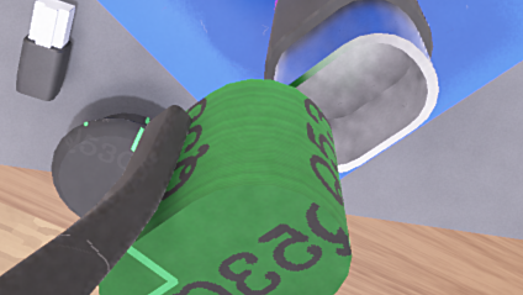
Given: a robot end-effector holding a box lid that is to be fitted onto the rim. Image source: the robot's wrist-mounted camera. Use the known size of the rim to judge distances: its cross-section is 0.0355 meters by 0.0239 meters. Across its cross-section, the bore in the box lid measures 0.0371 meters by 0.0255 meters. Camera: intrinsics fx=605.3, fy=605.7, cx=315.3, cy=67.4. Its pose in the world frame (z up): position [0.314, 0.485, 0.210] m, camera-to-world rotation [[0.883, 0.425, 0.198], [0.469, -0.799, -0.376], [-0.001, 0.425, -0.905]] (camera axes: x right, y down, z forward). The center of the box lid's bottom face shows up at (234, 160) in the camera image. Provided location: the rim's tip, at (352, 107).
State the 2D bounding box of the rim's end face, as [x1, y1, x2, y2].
[269, 33, 437, 173]
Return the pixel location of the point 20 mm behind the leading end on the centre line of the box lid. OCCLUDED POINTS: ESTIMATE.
(228, 232)
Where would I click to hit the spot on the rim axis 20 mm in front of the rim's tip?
(358, 164)
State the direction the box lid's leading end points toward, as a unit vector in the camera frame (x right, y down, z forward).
[-0.07, -0.49, 0.87]
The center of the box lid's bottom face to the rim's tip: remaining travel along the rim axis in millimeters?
4.1 mm
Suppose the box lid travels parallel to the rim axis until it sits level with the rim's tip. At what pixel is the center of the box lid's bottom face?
(236, 149)
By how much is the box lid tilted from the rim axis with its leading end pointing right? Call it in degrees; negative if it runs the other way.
-4.3
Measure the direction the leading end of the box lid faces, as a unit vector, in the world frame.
[-0.10, 0.03, -0.99]
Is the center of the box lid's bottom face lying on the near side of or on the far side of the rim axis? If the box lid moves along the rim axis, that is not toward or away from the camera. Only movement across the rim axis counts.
Far side
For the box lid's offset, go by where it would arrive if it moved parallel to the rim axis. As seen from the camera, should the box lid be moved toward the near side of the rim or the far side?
near
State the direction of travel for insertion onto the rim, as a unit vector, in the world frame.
[0.00, 0.00, -1.00]
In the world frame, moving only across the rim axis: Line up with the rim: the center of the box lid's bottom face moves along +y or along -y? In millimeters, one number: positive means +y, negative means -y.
19.8
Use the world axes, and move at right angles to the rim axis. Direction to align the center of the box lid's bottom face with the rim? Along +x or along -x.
+x
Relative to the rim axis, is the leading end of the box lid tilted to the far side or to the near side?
Near side
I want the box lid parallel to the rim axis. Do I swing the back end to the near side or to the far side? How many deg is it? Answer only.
Near side, 4.0 degrees
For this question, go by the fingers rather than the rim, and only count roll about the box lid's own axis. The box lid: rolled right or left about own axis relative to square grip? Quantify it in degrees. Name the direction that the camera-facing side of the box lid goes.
0.0 degrees
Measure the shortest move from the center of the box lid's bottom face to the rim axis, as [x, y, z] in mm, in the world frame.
[16.3, 19.8, 0.0]
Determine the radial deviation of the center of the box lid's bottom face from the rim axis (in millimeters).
25.7 mm
